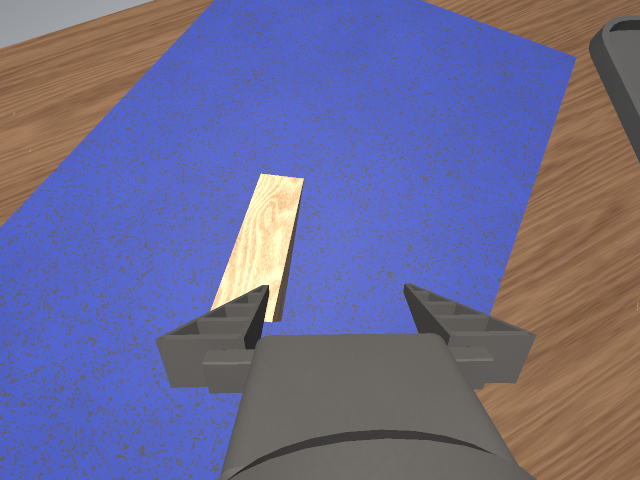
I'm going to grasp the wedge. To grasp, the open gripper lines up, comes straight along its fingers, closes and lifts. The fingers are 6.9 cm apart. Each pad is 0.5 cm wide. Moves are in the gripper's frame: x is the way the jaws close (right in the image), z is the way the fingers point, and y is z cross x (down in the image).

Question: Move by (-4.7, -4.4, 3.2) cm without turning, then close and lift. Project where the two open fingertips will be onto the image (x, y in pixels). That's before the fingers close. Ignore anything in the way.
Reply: (186, 190) and (311, 189)

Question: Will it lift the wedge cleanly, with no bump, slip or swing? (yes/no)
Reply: no
